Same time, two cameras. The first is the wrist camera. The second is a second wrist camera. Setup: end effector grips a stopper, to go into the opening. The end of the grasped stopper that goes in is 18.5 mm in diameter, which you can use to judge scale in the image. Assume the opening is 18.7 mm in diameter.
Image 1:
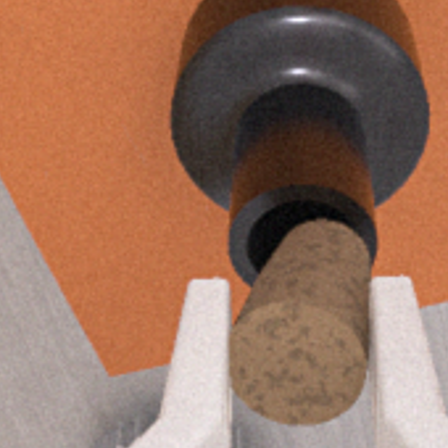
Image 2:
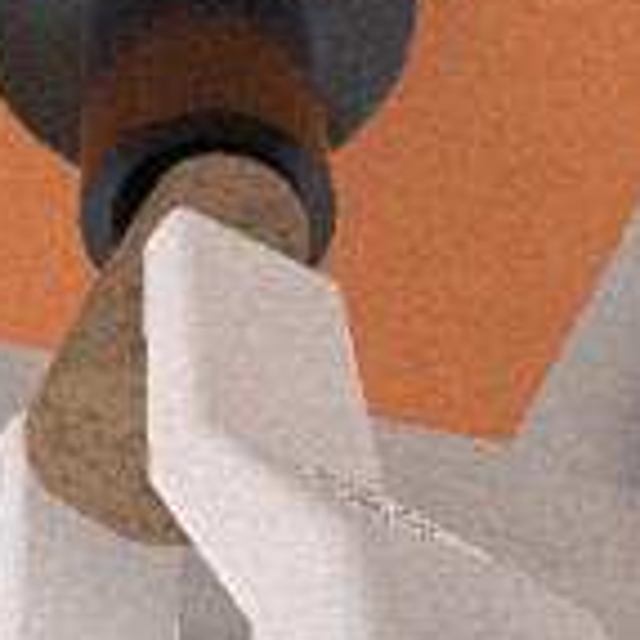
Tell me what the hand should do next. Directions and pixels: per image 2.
Tilt the stopper's tail end 15.3° right, pivoting on its tip. Shift the stopper 2.0 mm left and 2.7 mm to the far side. Then guide it straight in.
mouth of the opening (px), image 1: [302, 246]
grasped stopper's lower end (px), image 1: [324, 263]
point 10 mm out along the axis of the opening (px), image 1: [303, 285]
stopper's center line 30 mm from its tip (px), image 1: [297, 357]
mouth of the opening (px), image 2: [208, 218]
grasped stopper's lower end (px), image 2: [229, 221]
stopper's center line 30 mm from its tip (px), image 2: [147, 440]
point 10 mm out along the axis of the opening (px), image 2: [211, 283]
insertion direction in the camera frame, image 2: [-0.03, -0.63, 0.78]
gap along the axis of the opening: 4.4 mm
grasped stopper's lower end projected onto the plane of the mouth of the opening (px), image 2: [227, 194]
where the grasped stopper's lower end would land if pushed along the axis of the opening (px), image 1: [323, 246]
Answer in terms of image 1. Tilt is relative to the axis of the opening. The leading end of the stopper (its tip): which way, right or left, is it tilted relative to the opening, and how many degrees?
Right, 8.5°
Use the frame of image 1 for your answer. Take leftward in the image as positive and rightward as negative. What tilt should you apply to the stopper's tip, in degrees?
8.5°
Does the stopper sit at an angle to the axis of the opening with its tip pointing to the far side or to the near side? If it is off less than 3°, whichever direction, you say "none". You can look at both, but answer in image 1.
far side
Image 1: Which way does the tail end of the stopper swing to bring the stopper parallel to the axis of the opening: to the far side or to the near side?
far side
